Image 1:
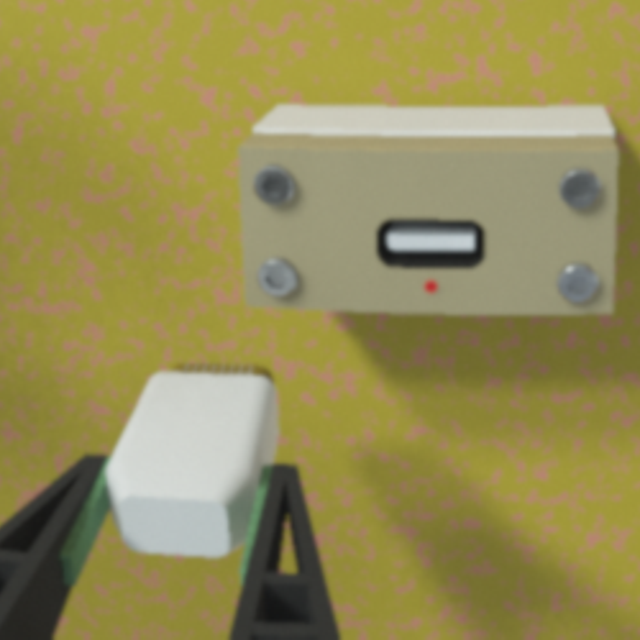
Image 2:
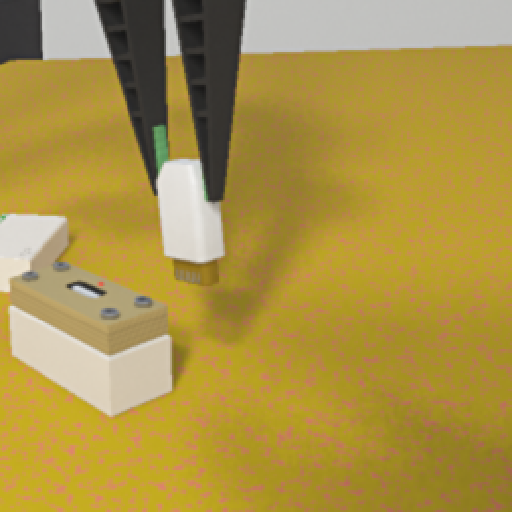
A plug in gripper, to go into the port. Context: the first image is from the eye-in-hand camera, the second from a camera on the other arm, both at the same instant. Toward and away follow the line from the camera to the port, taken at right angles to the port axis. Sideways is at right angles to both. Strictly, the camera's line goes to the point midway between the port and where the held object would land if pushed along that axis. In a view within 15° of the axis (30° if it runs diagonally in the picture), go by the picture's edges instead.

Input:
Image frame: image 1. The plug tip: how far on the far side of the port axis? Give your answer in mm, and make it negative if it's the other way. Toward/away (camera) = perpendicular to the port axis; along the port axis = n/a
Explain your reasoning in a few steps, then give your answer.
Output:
Image 1: tip at (221, 385), port at (430, 244)
Image 2: tip at (196, 280), port at (86, 289)
Let g be the gap along the axis, d the offset away from image 1's camera, and s the offset to the right in image 1
s ≈ -19.8 mm
In image 1 it looks 29.2 mm out along the axis: 0.33 g + 0.93 d + 0.18 s = 29.2
In image 2 it looks 2.1 mm out along the axis: 0.93 g + 0.09 d + 0.36 s = 2.1
Solving: g = 6.7 mm, d = 32.8 mm
Answer: 32.8
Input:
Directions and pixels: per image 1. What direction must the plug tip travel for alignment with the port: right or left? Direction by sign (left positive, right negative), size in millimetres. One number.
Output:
-19.8
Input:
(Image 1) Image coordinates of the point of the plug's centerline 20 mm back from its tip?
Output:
(200, 448)
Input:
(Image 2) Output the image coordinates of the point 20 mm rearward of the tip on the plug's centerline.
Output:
(190, 221)
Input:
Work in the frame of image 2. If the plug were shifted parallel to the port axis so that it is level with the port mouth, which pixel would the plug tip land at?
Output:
(197, 298)
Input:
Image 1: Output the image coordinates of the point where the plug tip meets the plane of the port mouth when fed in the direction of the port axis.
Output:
(232, 367)
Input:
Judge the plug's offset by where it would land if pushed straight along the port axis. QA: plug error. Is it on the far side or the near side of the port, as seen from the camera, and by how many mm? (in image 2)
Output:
Near side, 8.6 mm
